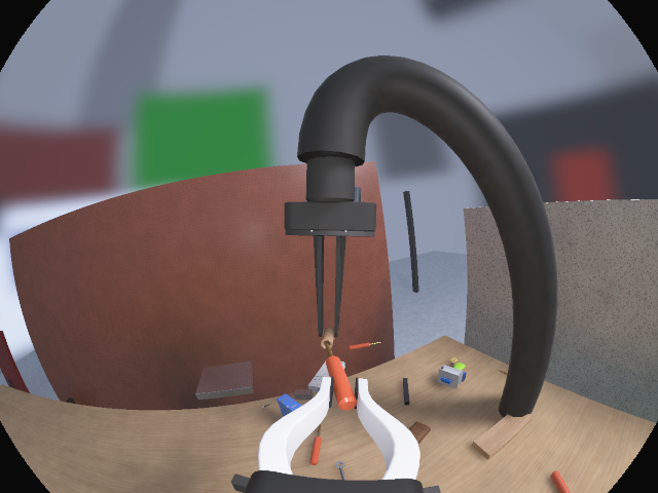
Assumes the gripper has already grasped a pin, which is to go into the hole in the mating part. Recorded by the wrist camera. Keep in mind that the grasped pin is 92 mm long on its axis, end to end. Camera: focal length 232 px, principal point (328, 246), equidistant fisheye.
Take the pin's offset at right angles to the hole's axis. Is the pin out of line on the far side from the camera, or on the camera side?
On the camera side, 10.9 mm.

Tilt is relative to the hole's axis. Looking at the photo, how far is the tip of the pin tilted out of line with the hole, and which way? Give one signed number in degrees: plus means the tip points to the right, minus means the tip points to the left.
-14.7°
